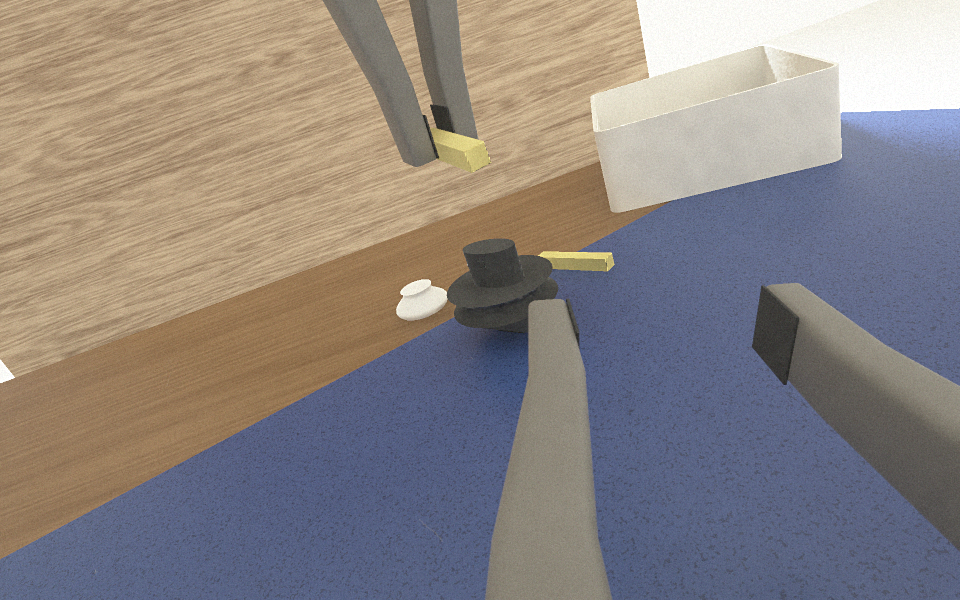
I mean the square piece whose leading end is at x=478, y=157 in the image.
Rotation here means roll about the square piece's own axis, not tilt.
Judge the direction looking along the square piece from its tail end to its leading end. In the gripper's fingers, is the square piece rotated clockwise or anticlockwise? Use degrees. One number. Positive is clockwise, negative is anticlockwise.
5
